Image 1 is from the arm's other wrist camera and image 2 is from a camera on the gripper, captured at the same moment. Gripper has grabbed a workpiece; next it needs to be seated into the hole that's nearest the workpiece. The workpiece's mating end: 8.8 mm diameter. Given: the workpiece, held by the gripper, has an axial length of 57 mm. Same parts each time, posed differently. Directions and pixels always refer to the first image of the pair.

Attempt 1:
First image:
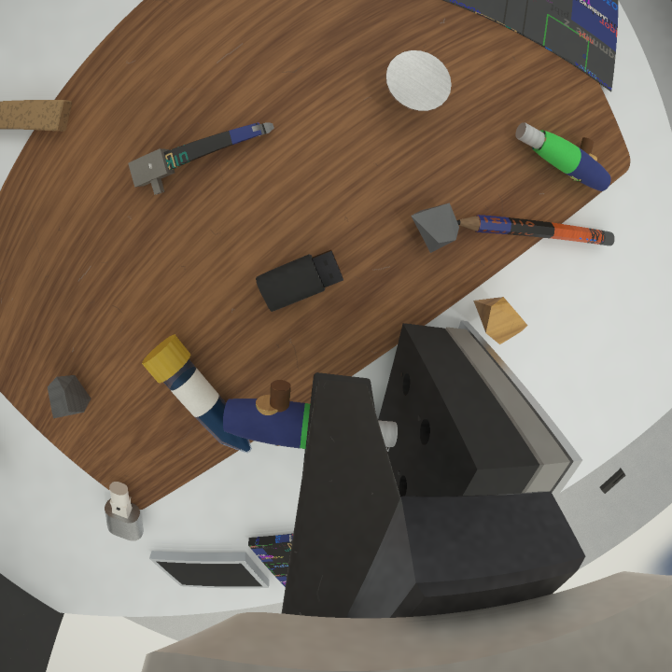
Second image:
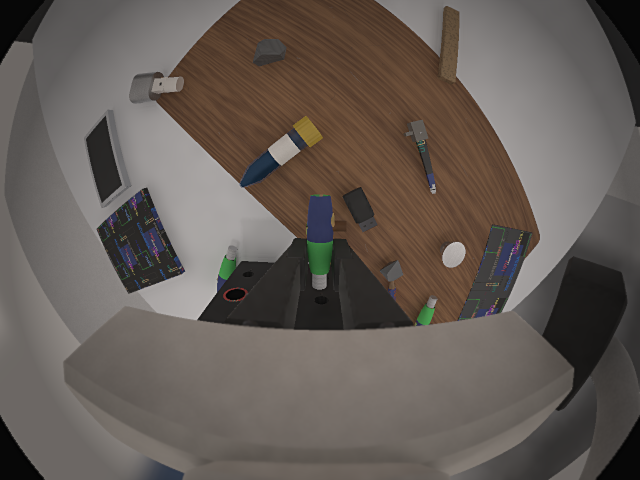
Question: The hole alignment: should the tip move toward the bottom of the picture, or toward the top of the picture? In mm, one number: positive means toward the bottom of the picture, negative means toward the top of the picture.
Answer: -1

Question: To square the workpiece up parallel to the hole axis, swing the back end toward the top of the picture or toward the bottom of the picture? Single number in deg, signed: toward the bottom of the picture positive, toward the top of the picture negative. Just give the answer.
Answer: 2

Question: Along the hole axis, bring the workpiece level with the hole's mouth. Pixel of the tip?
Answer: (423, 435)

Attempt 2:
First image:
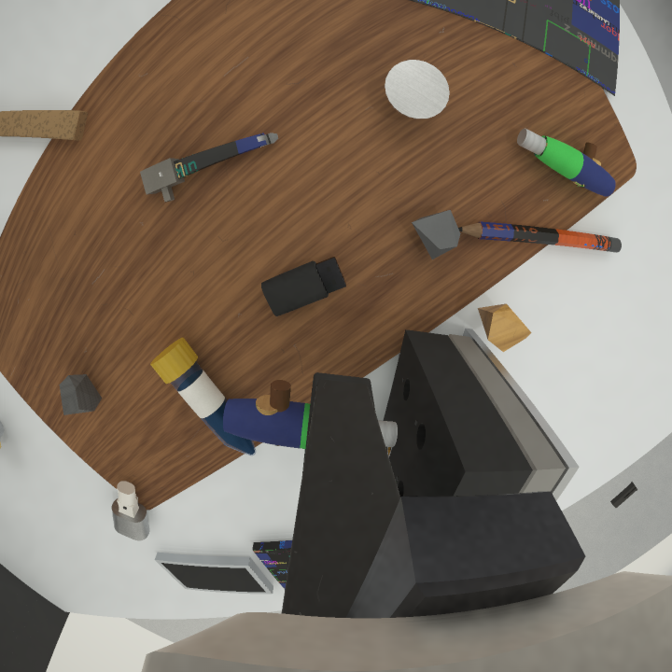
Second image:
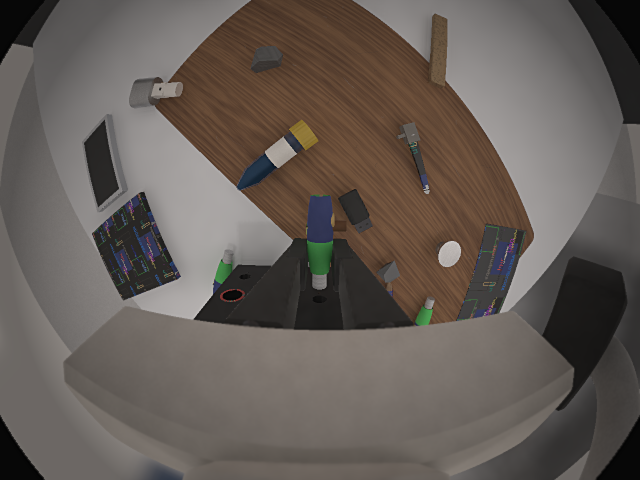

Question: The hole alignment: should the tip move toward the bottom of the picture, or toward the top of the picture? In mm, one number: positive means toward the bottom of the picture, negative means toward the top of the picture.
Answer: 0

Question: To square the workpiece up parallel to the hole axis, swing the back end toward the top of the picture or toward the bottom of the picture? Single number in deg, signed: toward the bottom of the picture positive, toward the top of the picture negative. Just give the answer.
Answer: 0

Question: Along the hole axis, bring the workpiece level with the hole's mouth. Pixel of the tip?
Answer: (420, 436)

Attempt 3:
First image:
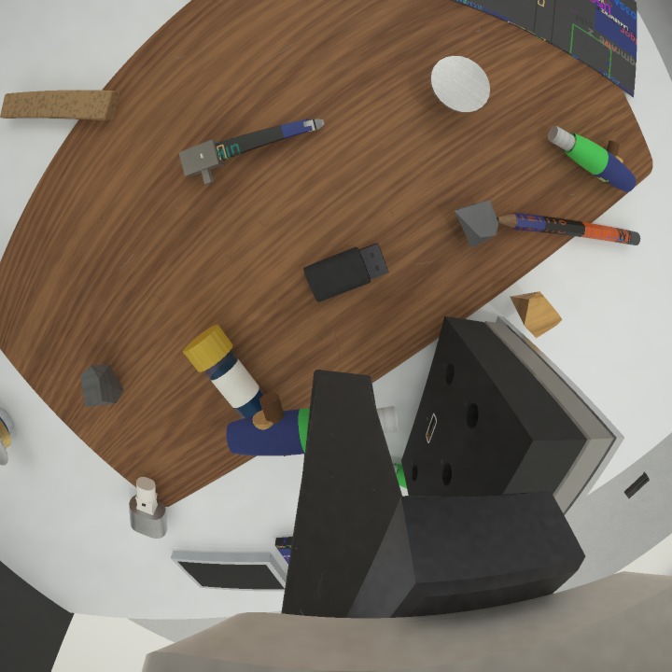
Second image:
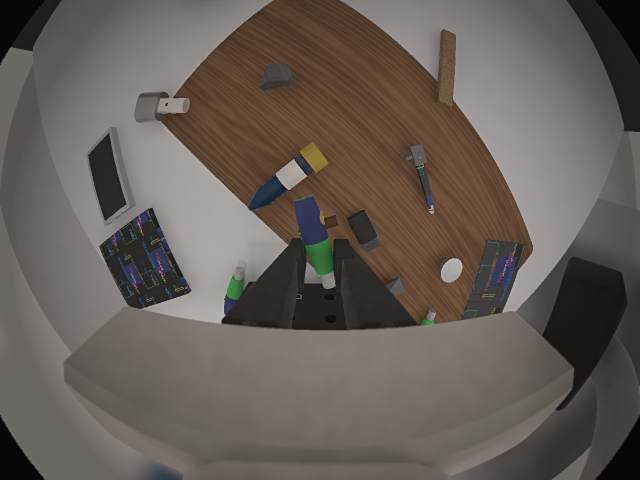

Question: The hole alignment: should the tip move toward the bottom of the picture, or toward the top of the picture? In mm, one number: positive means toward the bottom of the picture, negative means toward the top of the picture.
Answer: -3

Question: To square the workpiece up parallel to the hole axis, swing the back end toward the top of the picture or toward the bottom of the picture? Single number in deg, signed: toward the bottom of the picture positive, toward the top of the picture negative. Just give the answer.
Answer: -14

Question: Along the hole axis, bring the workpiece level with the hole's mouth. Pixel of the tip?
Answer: (473, 423)

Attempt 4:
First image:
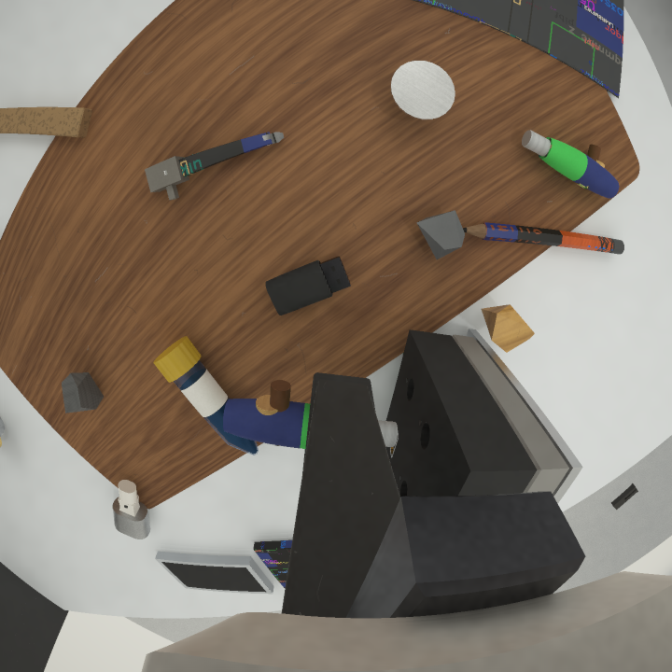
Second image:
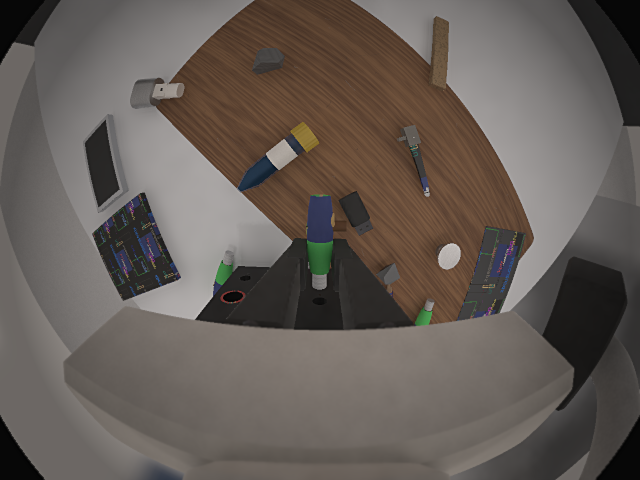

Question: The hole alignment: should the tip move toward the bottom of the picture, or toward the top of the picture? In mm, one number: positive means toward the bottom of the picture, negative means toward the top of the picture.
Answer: 0

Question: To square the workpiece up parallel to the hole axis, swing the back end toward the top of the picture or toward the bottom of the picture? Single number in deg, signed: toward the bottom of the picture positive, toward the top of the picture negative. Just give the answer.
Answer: 0

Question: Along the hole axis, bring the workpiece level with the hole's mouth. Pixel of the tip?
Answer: (424, 436)

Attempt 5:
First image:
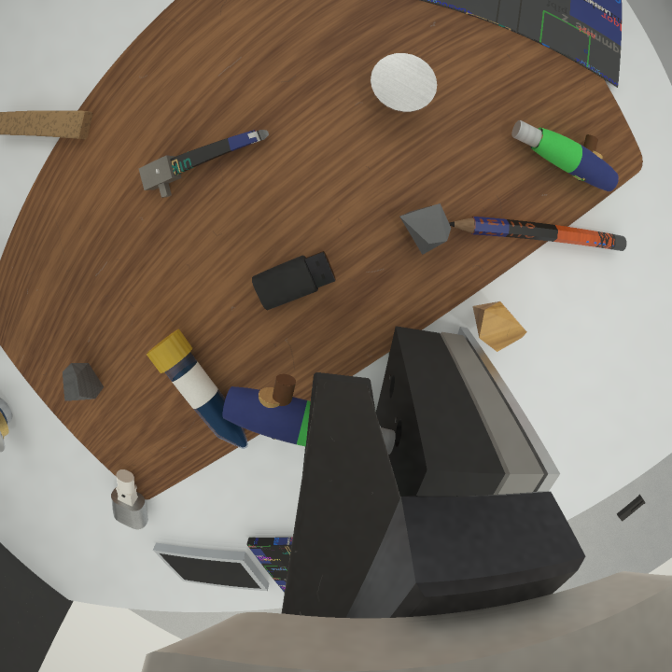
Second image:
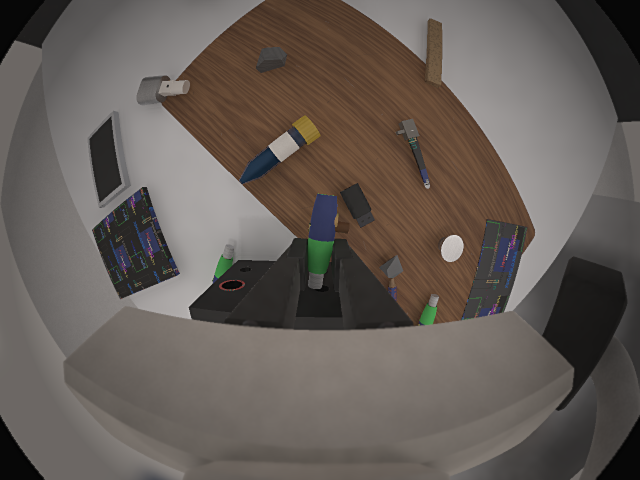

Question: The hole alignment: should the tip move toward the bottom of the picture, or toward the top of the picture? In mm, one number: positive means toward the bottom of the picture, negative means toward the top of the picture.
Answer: -3

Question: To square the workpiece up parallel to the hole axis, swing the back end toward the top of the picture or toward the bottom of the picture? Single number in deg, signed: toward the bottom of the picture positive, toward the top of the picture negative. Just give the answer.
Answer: 5

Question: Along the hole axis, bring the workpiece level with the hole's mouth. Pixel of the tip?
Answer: (395, 443)
